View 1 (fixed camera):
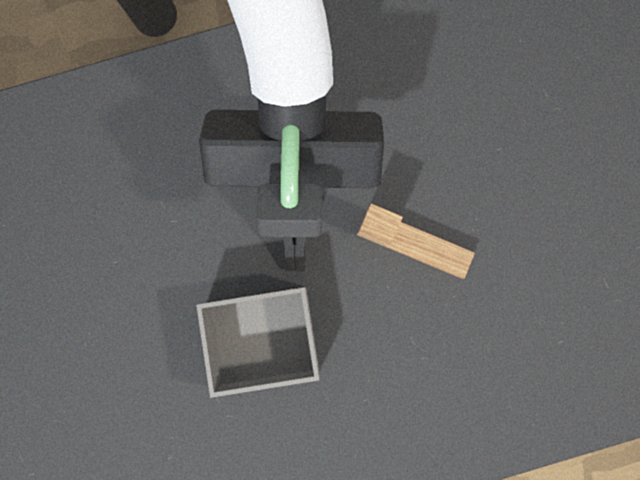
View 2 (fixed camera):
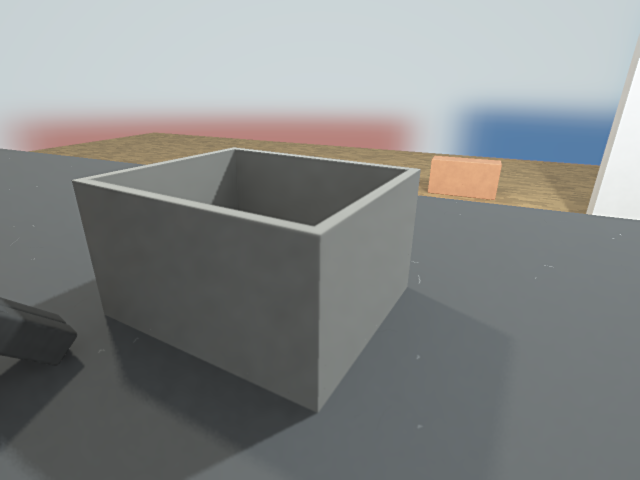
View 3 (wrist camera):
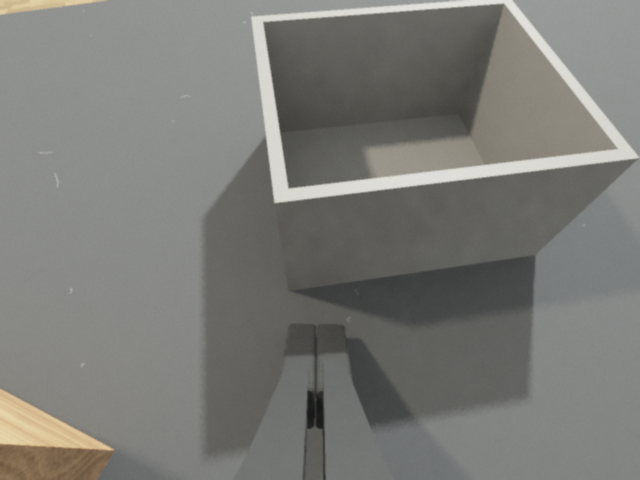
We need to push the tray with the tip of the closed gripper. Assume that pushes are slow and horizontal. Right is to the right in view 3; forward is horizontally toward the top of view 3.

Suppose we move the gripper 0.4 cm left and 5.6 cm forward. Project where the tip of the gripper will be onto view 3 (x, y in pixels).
(308, 210)

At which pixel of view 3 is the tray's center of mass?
(397, 152)

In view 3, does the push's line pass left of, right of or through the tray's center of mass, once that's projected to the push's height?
Left of it

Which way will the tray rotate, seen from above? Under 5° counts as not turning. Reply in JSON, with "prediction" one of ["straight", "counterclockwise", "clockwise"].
{"prediction": "clockwise"}
